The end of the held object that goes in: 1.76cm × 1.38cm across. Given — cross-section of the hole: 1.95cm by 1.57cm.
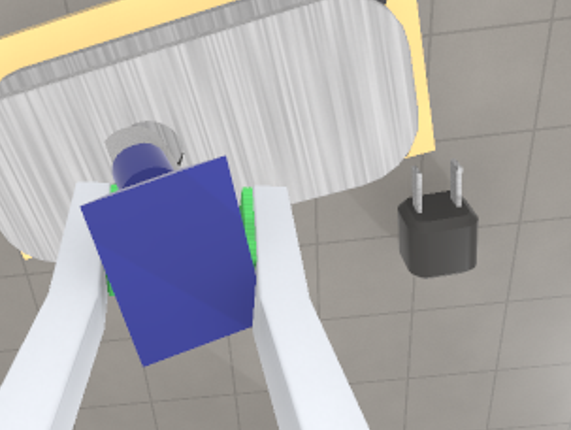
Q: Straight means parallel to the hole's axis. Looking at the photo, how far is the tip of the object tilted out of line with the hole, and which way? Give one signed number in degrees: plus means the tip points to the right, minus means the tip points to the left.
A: -13°
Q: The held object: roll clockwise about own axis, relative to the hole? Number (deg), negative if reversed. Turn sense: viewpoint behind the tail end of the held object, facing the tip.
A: +3
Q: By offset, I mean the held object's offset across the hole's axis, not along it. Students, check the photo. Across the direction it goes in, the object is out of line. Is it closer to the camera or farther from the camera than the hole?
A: Closer
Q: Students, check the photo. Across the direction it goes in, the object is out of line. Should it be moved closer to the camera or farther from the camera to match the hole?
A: Farther
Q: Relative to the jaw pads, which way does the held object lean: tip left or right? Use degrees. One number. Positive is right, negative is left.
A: -14
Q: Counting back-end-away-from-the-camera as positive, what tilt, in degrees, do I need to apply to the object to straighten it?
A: 6 degrees
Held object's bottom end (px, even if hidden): (132, 159)
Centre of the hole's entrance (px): (149, 152)
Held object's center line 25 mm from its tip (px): (152, 203)
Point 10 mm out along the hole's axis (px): (147, 168)
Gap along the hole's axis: 27.8 mm
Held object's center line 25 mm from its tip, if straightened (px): (124, 212)
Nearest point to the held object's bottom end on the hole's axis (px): (144, 200)
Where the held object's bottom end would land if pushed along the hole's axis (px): (139, 115)
